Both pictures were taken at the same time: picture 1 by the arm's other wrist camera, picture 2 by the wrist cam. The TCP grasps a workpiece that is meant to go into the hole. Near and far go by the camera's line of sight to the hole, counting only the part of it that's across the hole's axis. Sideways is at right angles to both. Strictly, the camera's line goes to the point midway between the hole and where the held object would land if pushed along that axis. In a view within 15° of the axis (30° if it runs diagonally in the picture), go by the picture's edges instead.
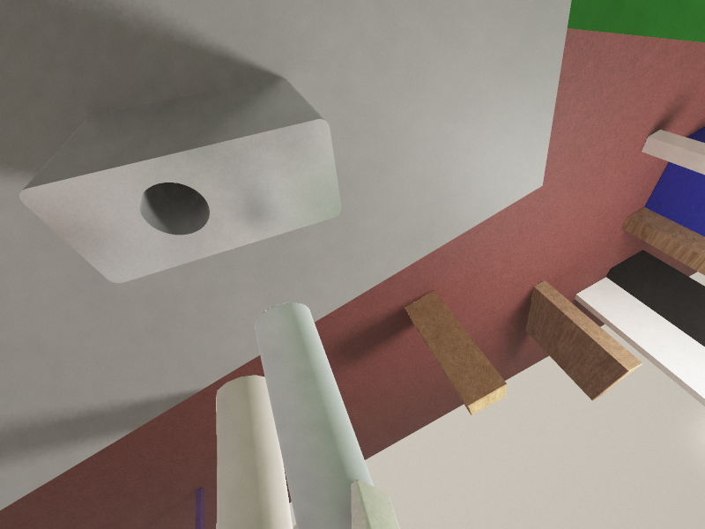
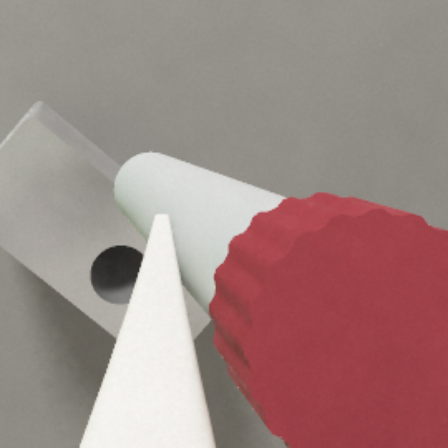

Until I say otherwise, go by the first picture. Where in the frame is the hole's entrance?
(176, 210)
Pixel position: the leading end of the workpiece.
(282, 317)
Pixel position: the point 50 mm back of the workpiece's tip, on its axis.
(327, 472)
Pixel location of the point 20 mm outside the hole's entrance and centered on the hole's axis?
(172, 244)
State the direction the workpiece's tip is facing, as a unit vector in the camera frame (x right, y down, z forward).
[-0.38, -0.71, 0.59]
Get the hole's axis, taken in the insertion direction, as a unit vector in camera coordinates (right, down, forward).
[-0.36, -0.65, 0.67]
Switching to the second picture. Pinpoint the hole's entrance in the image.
(120, 275)
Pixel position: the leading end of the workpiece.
(150, 188)
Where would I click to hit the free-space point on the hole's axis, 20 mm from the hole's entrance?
(127, 300)
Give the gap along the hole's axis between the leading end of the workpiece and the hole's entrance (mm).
36 mm
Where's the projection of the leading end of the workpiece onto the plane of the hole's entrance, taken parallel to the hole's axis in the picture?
(132, 163)
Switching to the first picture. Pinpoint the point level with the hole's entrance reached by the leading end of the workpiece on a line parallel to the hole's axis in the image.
(267, 255)
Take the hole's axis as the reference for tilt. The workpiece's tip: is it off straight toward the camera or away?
Toward, by 5°.
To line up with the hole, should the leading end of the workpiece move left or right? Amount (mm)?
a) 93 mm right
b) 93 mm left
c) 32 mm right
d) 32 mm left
d
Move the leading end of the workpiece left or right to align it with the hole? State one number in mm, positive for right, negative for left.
-32
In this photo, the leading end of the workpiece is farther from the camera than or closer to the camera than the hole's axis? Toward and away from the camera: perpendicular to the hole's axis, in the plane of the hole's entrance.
Farther
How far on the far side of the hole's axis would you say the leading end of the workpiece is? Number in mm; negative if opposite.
24
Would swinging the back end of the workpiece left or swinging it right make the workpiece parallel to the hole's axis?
Left
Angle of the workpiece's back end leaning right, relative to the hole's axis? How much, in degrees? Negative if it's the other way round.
3
